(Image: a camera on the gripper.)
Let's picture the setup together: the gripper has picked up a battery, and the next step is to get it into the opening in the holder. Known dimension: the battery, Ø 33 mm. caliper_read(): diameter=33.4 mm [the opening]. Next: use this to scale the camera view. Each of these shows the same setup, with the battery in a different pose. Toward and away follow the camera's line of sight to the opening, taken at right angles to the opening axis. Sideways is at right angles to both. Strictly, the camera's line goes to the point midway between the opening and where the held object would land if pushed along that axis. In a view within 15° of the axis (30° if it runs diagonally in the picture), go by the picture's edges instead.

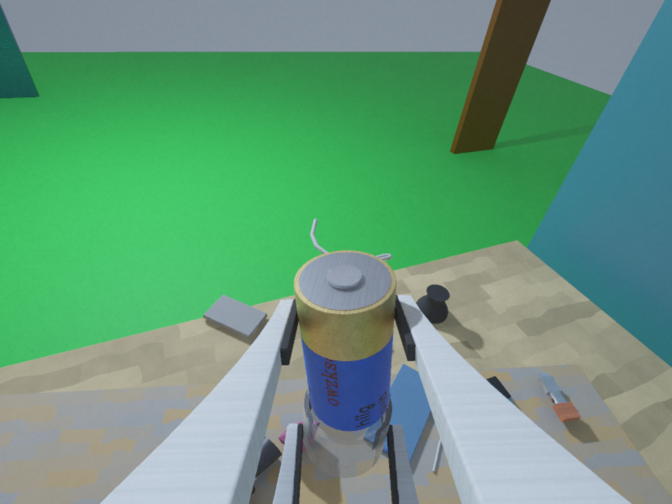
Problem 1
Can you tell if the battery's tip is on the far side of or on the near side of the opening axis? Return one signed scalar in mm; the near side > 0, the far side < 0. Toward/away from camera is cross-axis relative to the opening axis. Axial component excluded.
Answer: +0.1
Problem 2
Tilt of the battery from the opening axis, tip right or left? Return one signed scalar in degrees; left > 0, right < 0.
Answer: -6
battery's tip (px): (349, 393)
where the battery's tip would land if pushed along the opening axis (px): (348, 401)

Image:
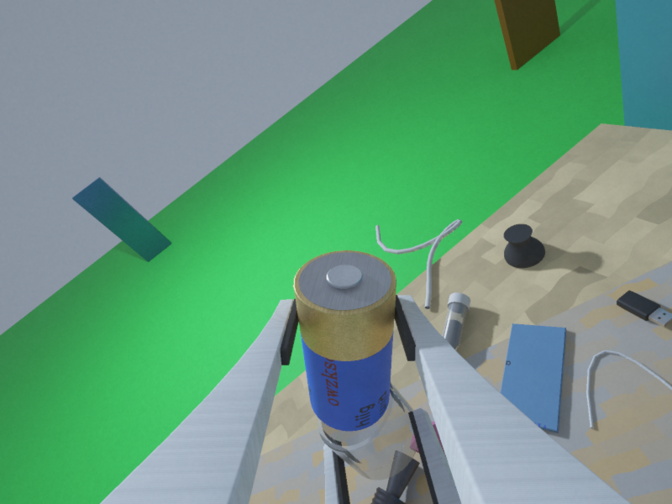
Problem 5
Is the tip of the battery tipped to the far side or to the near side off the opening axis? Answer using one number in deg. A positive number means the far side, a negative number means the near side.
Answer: +18
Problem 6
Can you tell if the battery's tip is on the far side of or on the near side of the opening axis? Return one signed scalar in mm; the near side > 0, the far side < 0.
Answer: +1.5
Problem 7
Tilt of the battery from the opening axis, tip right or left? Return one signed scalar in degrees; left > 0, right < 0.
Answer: +23
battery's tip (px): (349, 393)
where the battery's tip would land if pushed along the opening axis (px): (359, 404)

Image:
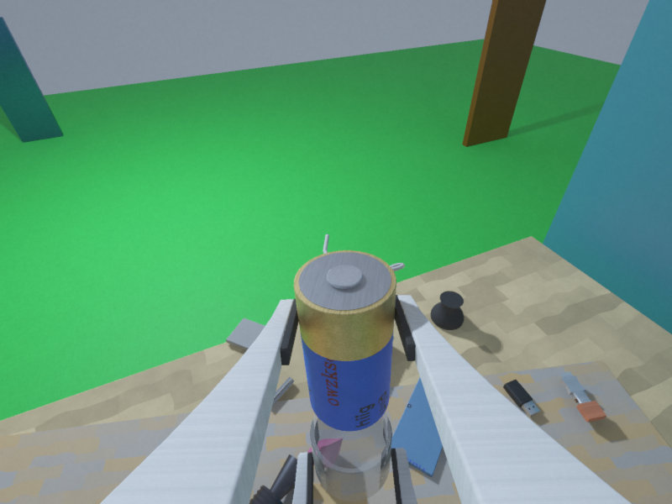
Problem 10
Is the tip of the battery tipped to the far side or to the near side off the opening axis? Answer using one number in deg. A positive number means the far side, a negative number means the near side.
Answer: 0
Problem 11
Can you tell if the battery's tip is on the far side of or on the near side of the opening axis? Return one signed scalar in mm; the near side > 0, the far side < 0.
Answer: 0.0
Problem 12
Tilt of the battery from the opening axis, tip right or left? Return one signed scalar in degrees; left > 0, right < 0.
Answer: 0
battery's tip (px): (349, 393)
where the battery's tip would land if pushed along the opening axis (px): (350, 430)

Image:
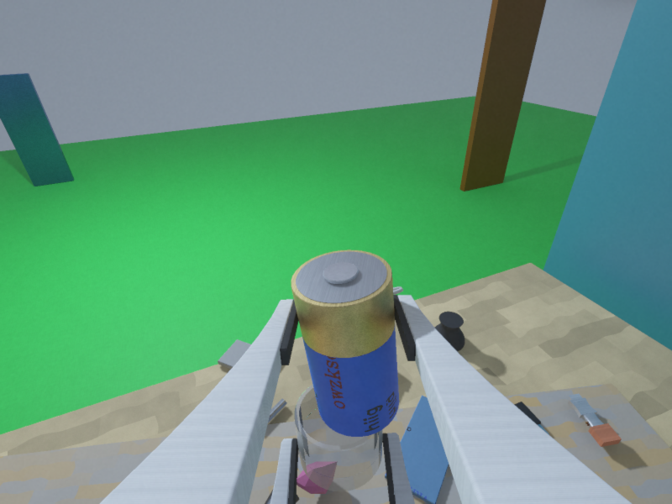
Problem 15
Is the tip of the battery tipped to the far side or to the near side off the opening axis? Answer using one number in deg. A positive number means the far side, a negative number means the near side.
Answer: +3
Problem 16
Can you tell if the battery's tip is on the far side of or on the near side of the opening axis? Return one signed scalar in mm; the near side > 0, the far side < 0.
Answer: +2.9
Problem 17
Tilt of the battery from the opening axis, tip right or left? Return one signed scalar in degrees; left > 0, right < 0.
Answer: -4
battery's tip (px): (358, 399)
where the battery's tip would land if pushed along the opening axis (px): (358, 414)

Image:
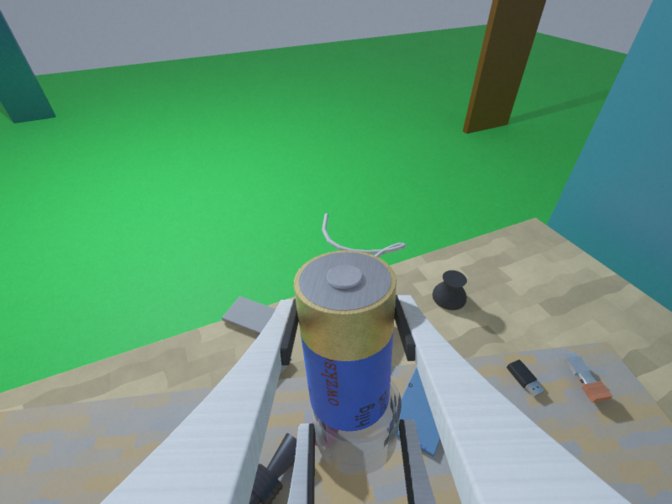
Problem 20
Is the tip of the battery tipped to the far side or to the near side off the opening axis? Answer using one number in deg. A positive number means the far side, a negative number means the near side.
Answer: -2
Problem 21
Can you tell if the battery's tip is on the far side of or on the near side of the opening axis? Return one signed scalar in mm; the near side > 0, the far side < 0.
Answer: -0.2
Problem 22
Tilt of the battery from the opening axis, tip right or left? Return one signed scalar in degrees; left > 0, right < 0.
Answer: -1
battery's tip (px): (349, 393)
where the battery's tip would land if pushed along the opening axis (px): (349, 398)

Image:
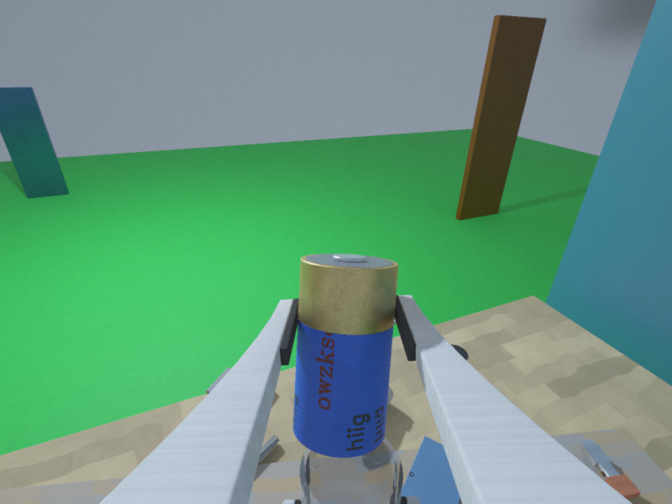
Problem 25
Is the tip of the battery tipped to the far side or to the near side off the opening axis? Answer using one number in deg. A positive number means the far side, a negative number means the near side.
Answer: -16
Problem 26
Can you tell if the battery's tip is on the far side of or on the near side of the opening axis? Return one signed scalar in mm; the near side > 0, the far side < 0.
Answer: -4.3
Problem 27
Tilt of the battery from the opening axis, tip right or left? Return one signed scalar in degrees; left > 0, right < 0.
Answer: +3
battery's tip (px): (338, 427)
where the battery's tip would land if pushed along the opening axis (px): (338, 456)

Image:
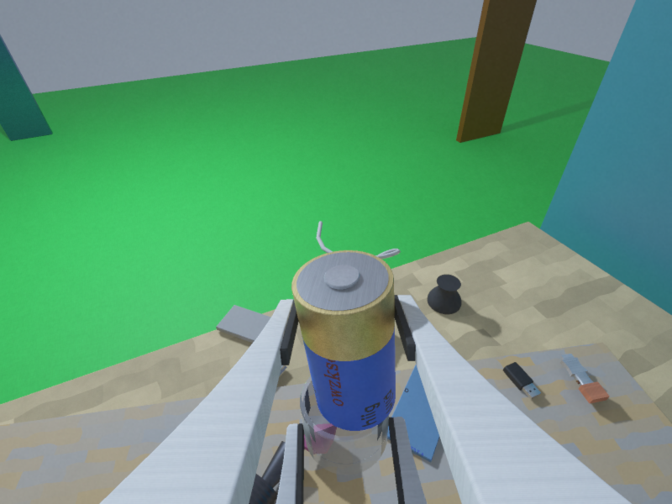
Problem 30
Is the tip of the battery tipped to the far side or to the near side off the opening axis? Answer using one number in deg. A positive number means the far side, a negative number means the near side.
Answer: 0
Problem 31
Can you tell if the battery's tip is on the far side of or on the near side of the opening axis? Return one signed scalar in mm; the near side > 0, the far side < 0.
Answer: -0.2
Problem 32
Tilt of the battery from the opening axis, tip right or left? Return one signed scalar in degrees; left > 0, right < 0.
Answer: -3
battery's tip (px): (355, 393)
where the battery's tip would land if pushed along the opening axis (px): (355, 396)

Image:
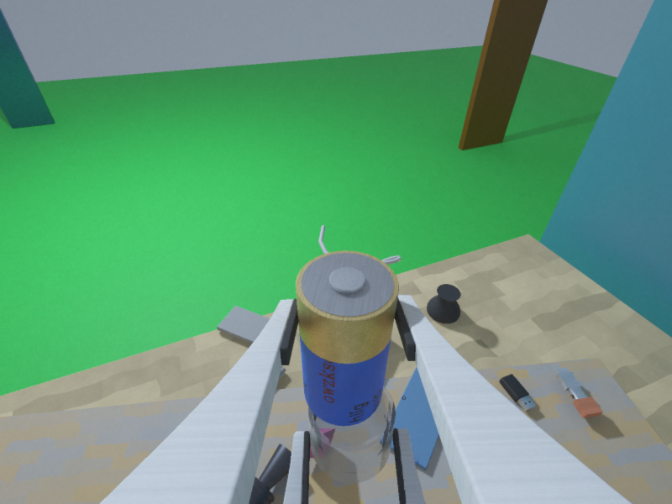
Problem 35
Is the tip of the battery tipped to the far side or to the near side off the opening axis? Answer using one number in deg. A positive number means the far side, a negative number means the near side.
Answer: +4
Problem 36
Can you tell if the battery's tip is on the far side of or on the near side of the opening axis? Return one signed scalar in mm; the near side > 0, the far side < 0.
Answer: -2.8
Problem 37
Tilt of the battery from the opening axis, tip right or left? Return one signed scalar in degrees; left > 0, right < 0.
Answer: +1
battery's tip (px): (343, 387)
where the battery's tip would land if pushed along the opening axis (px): (342, 401)
